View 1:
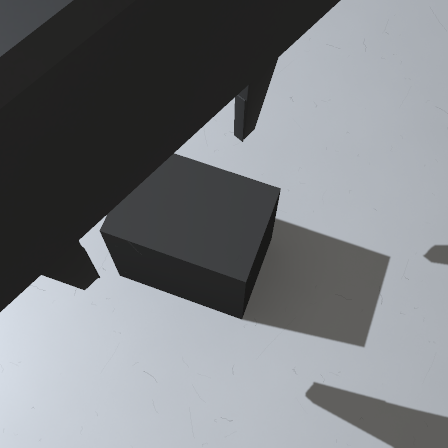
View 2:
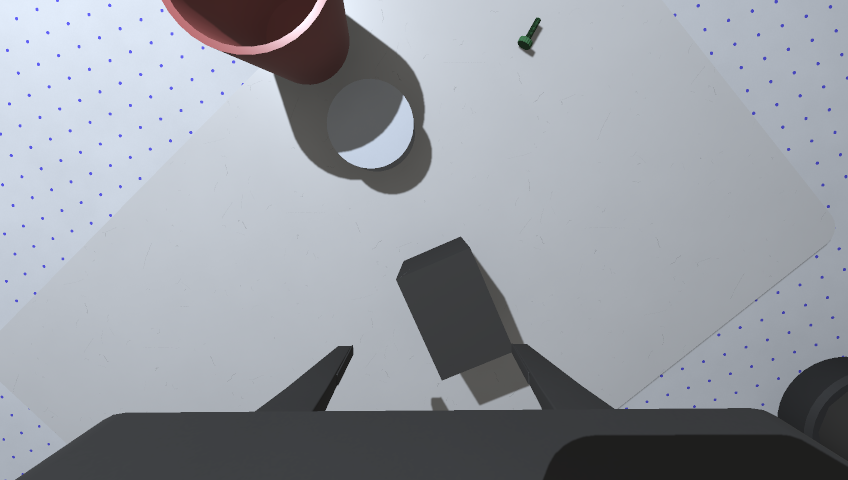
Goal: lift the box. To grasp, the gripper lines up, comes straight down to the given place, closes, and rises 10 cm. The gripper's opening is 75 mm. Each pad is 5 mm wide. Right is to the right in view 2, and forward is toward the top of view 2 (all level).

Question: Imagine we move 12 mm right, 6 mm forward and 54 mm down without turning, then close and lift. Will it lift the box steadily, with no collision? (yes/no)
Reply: yes

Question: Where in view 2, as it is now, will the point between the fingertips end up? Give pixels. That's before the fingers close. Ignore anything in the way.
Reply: [450, 303]

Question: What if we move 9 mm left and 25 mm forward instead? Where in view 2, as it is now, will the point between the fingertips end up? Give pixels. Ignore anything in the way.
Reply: [413, 297]

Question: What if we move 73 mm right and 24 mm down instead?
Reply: [568, 330]
